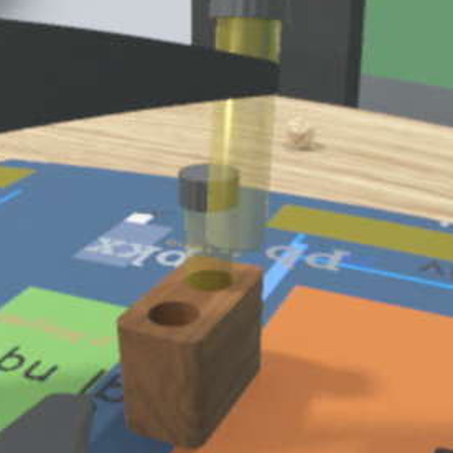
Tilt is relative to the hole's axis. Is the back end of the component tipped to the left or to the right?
right
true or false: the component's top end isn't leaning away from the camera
false
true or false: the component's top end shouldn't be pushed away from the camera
true
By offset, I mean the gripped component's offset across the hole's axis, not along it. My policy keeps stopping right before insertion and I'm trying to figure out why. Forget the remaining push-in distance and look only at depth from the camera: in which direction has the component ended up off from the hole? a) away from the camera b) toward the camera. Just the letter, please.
b
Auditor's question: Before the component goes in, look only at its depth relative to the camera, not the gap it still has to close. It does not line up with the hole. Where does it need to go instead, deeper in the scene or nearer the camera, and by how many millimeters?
Deeper in the scene, 20 mm
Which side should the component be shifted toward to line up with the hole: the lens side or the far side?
the far side
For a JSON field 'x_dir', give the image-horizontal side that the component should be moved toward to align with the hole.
left
